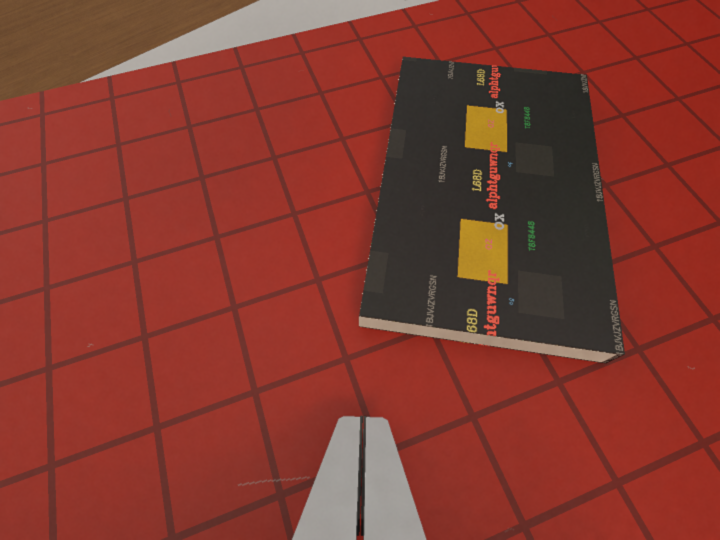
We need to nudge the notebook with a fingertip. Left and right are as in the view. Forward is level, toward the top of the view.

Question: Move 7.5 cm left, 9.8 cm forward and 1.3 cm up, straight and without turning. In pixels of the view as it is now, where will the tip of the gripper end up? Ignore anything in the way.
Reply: [167, 148]

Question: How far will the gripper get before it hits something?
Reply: All the way

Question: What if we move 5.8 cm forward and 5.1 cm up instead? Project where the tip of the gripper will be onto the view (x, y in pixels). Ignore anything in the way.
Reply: [362, 159]

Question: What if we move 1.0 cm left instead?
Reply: [329, 423]
